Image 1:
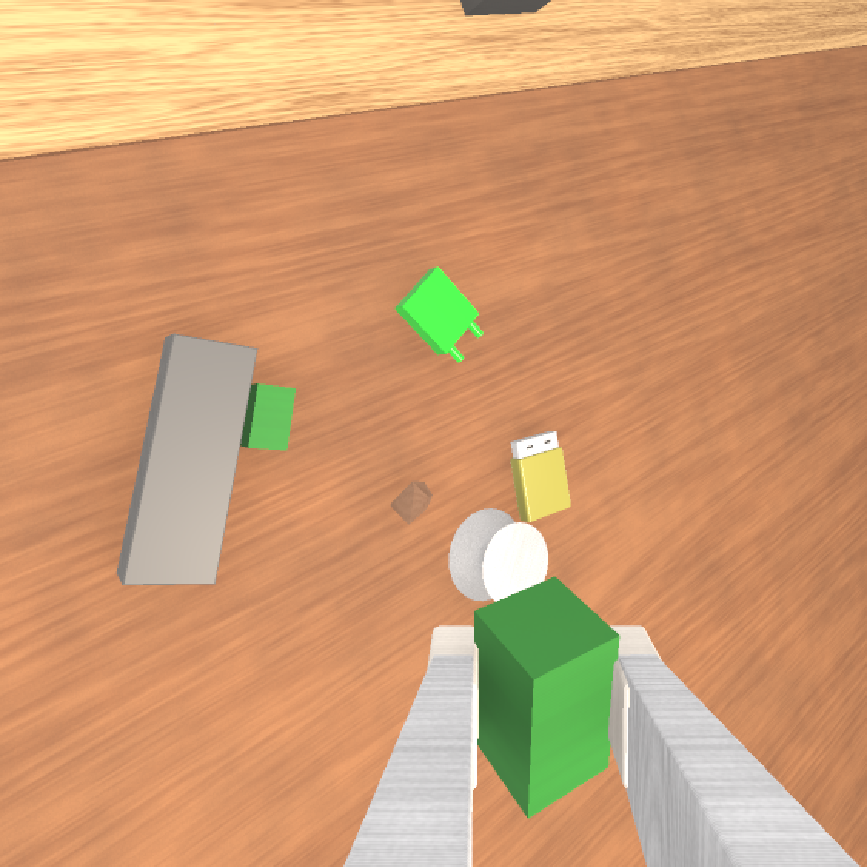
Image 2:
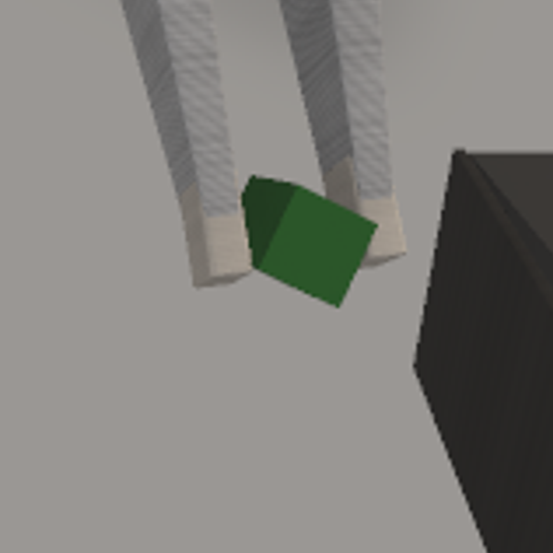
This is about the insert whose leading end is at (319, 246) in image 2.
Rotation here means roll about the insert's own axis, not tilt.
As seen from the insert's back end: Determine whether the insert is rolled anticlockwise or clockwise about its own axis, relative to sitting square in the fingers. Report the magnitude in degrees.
Anticlockwise, 31°

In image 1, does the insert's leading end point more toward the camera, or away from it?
Away
